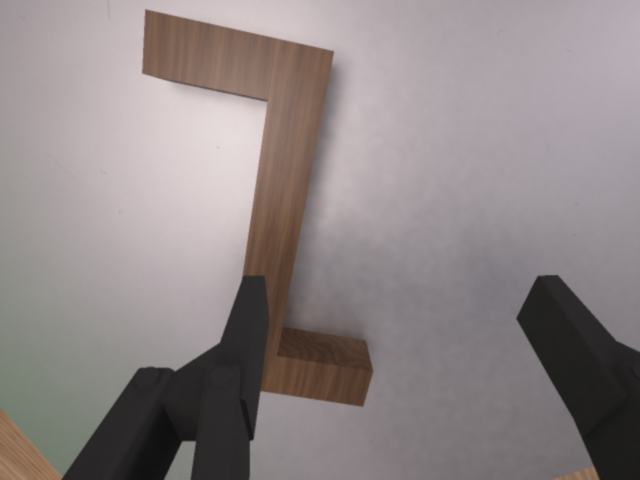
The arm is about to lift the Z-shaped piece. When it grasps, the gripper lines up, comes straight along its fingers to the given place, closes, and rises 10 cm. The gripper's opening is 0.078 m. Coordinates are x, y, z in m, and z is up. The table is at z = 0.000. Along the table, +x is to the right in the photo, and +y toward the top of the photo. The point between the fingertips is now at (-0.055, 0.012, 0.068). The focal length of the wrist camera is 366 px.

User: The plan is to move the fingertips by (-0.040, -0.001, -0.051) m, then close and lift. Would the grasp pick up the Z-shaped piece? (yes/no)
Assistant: yes

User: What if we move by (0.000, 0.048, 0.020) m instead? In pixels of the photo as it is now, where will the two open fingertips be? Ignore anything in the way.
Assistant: (245, 135) and (616, 136)

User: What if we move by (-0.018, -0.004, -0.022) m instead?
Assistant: (224, 282) and (440, 281)

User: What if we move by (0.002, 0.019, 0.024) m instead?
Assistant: (256, 269) and (607, 268)

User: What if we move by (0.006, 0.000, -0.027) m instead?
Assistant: (292, 265) and (502, 265)

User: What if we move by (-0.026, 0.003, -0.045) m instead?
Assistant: (218, 243) and (405, 243)

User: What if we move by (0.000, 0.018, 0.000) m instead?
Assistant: (264, 242) and (536, 242)

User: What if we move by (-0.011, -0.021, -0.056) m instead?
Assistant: (260, 285) and (428, 285)
